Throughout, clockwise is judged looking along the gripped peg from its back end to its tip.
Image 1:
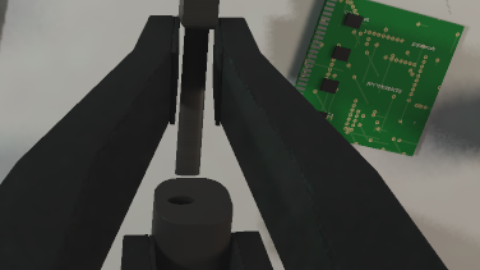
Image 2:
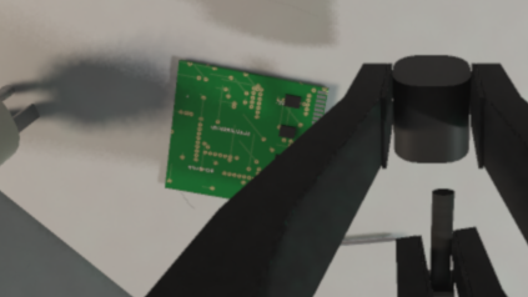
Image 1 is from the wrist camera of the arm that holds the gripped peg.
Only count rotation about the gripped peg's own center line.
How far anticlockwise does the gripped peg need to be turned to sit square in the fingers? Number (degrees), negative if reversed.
-8
